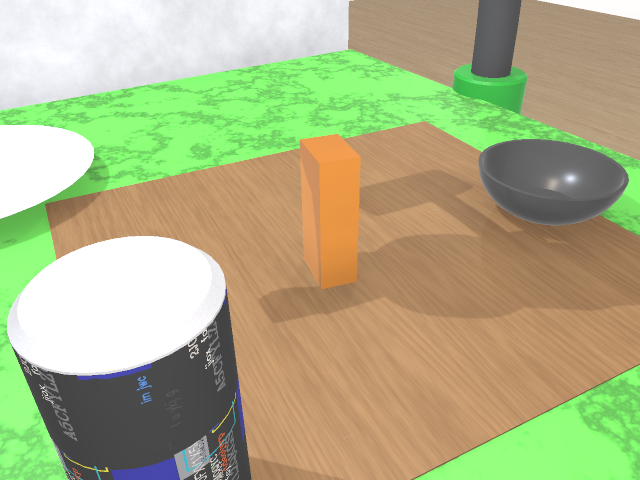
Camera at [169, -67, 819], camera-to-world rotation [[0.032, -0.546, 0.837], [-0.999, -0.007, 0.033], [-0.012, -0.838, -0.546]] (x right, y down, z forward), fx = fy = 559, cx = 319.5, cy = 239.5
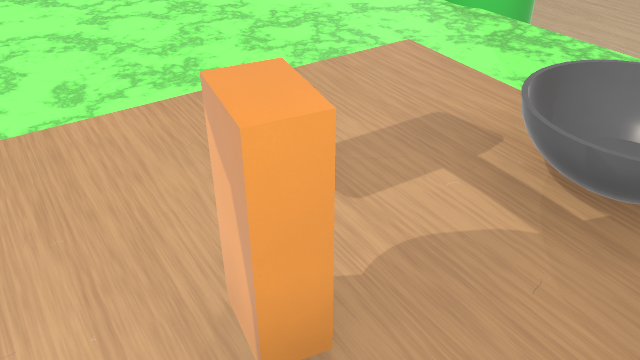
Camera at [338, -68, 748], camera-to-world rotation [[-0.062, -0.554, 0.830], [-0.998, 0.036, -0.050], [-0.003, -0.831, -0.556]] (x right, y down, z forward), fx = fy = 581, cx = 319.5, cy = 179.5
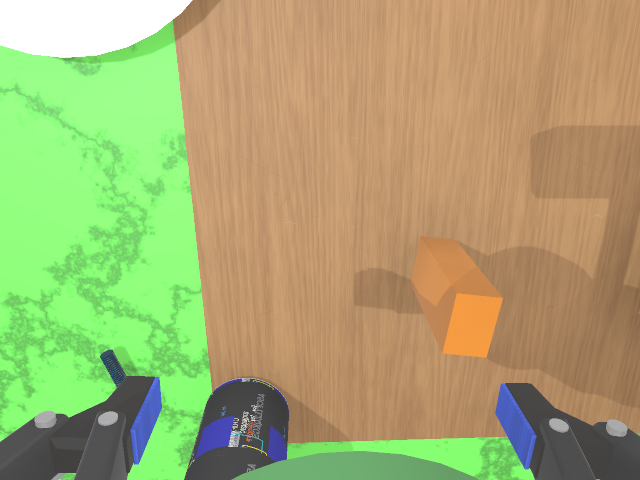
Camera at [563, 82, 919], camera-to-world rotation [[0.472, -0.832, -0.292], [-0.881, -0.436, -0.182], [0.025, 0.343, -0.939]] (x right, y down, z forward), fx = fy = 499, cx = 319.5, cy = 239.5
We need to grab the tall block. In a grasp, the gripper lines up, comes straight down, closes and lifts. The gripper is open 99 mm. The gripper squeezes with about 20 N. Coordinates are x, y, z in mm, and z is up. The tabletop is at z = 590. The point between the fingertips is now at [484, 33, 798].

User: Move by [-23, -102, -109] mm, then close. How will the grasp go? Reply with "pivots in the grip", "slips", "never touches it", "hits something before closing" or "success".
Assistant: never touches it

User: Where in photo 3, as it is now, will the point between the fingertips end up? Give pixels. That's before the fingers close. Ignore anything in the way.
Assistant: [465, 370]

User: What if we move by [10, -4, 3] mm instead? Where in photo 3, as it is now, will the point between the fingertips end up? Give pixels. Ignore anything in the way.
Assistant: [362, 381]

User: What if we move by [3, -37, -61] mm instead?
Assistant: [406, 330]

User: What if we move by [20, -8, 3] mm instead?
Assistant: [390, 360]

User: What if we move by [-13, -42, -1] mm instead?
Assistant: [427, 474]

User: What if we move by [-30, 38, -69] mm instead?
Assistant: [213, 310]

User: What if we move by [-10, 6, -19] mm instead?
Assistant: [297, 375]

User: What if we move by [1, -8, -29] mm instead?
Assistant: [349, 350]

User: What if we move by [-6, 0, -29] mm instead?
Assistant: [319, 356]
